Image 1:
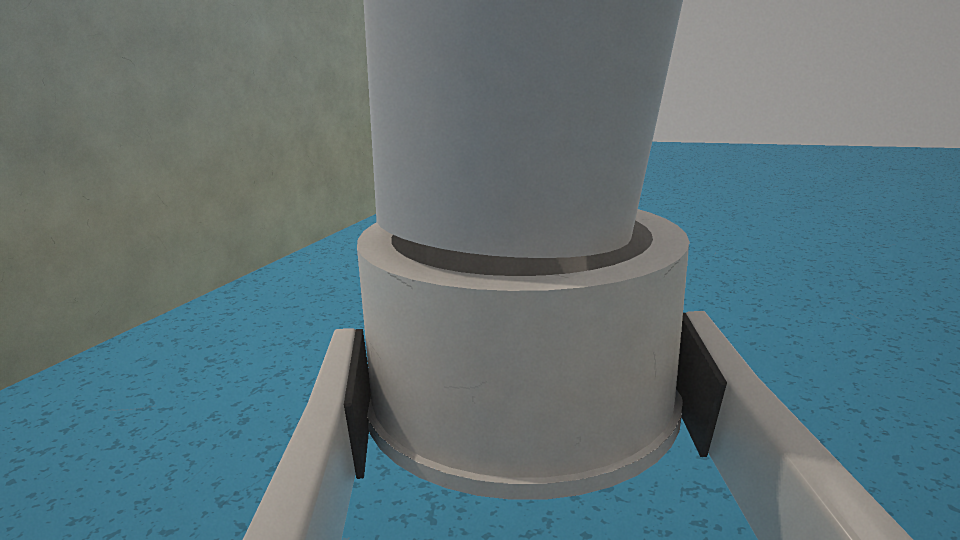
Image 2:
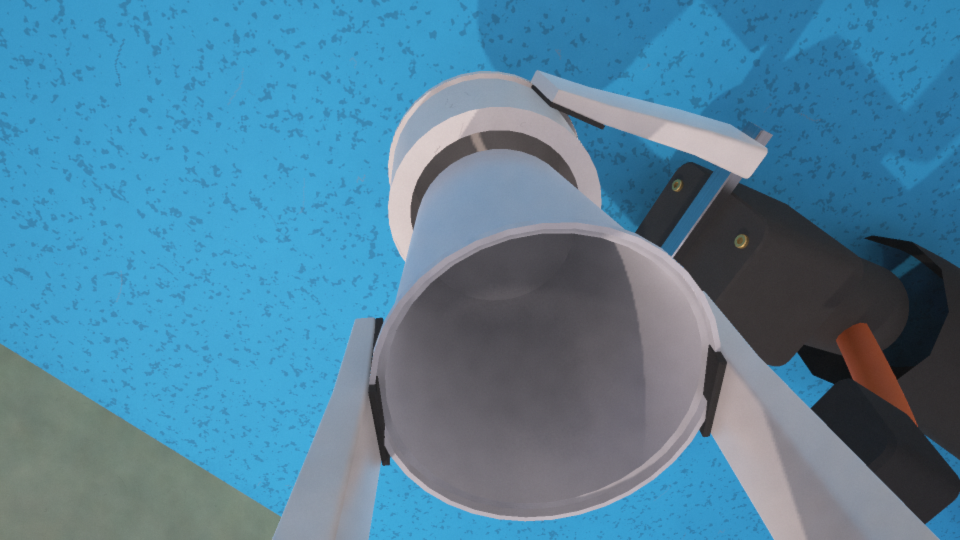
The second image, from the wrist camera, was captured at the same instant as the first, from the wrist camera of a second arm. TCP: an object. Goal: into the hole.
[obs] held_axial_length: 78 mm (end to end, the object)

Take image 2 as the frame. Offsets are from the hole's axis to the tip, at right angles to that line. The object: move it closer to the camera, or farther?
Closer
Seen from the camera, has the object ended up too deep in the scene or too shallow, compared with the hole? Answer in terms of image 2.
Too deep
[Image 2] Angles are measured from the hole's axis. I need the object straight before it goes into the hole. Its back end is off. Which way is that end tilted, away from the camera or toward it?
Toward the camera.
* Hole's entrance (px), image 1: (520, 232)
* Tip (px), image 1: (503, 223)
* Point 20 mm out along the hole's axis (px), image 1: (519, 124)
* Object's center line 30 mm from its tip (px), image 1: (516, 51)
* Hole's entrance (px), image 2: (495, 213)
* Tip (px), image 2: (497, 229)
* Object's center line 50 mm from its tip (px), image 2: (523, 312)
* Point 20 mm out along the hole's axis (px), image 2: (503, 245)
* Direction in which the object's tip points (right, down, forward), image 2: [-0.08, -0.41, 0.91]
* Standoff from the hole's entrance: 0.0024 m
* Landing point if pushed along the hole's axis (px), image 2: (496, 225)
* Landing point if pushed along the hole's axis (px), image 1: (503, 235)
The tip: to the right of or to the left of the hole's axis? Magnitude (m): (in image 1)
Left, 0.0031 m
